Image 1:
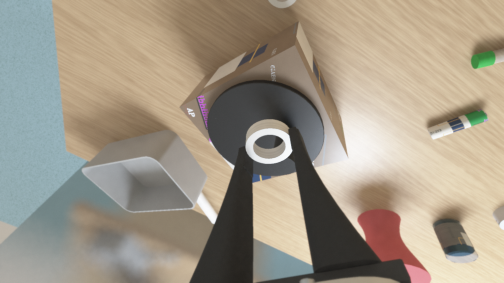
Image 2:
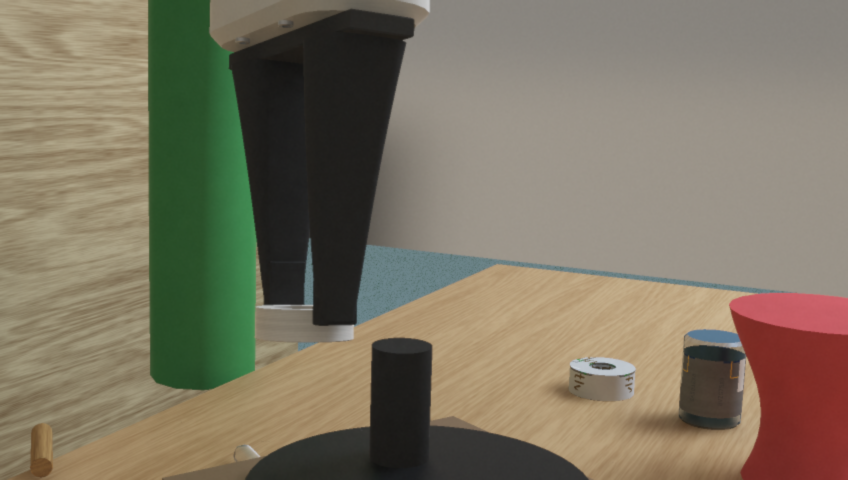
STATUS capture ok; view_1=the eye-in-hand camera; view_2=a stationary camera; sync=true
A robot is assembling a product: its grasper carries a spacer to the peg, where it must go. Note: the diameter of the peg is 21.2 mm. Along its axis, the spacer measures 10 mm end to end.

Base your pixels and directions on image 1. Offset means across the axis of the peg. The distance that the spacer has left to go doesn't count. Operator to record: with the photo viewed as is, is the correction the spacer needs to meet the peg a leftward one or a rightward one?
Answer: Rightward

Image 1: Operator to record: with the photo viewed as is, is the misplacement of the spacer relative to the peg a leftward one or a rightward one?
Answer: Leftward

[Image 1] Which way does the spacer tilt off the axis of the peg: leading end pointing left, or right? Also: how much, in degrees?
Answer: Left, 10°

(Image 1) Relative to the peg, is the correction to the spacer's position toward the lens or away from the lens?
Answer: Away from the lens

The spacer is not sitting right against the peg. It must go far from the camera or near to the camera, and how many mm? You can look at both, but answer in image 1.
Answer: Far from the camera, by 32.7 mm.
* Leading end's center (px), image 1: (268, 137)
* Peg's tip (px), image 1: (283, 166)
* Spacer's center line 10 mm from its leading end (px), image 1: (269, 146)
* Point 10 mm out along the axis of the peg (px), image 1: (281, 175)
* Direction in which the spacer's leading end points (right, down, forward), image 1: [0.01, -0.66, 0.76]
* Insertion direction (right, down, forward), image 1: [0.20, -0.64, 0.74]
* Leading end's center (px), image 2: (304, 338)
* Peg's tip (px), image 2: (402, 345)
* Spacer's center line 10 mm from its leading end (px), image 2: (304, 308)
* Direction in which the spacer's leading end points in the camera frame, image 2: [-0.02, 1.00, -0.01]
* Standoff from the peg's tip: 0.54 cm
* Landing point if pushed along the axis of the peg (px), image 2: (304, 354)
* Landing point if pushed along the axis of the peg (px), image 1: (269, 132)

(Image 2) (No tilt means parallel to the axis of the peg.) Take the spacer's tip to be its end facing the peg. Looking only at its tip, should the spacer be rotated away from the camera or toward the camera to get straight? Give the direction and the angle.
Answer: Away from the camera, 10°

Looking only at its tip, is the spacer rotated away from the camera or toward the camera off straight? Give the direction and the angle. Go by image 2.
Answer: Toward the camera, 10°
